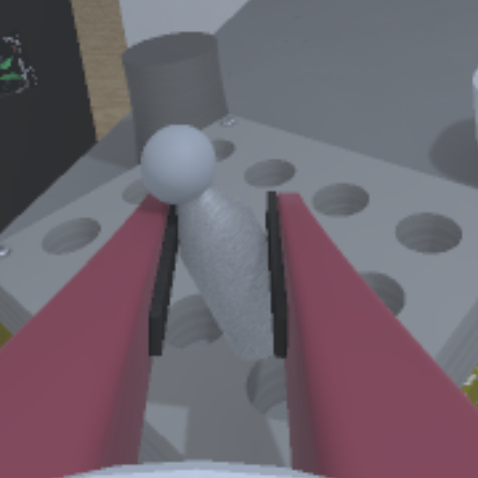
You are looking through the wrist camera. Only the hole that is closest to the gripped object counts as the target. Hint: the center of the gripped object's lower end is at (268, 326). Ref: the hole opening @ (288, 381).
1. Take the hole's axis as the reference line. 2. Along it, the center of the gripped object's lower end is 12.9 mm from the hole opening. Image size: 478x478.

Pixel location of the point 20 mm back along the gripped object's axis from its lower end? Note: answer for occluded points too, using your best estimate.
(218, 236)
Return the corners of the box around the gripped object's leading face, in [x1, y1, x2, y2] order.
[234, 295, 302, 360]
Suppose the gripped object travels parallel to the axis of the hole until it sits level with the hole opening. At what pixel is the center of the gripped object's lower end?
(277, 387)
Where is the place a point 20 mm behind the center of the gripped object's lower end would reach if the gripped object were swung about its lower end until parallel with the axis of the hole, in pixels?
(253, 227)
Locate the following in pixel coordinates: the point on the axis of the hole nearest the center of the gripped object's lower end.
(279, 320)
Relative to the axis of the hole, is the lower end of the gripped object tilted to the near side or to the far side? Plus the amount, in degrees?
2° to the near side
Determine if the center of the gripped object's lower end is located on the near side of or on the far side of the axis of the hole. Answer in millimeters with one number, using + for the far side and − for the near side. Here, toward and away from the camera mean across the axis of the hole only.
-0.8
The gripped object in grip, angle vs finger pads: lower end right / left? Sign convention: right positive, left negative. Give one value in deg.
28
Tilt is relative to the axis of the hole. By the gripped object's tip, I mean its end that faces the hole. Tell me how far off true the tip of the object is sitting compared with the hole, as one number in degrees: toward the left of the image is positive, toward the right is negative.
-18°
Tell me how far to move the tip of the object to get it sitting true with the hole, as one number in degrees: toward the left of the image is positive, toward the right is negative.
18°
